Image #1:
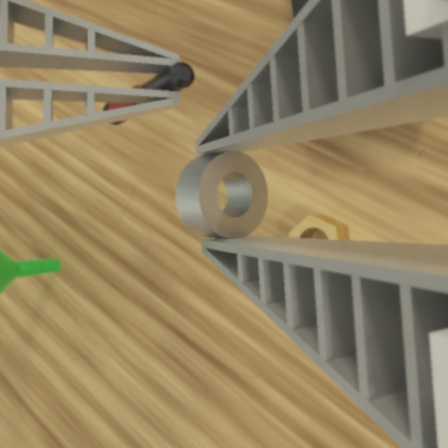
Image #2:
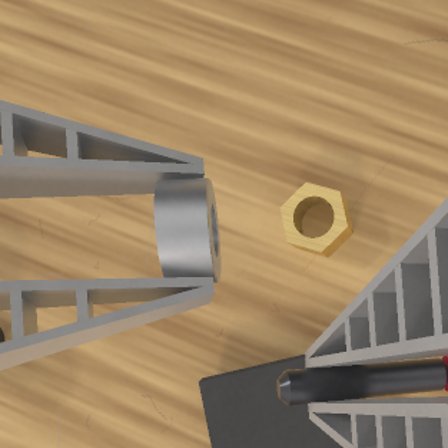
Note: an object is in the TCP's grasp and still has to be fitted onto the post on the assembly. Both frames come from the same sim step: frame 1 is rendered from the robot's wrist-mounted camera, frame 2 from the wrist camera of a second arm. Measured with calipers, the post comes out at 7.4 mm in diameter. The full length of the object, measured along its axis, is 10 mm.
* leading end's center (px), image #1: (210, 195)
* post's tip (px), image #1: (184, 73)
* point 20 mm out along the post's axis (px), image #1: (215, 56)
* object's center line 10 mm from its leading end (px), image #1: (234, 194)
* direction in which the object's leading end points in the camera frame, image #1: [-0.63, 0.05, 0.77]
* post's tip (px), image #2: (278, 388)
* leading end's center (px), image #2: (214, 230)
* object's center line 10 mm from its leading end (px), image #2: (165, 233)
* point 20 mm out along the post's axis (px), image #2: (178, 397)
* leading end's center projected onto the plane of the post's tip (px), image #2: (263, 230)
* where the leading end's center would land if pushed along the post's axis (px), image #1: (194, 196)
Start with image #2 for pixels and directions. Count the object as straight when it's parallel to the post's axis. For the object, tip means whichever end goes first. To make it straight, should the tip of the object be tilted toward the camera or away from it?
The tip should be tilted 11° away from the camera.
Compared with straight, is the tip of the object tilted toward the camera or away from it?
The tip is tilted 11° toward the camera.
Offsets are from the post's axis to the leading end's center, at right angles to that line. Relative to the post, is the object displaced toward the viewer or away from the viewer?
Away from the viewer
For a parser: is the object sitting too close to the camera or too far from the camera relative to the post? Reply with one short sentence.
It is too far from the camera.
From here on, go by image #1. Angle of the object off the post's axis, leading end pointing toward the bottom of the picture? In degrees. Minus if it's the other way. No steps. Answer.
-4
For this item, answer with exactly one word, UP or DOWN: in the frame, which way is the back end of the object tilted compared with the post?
DOWN
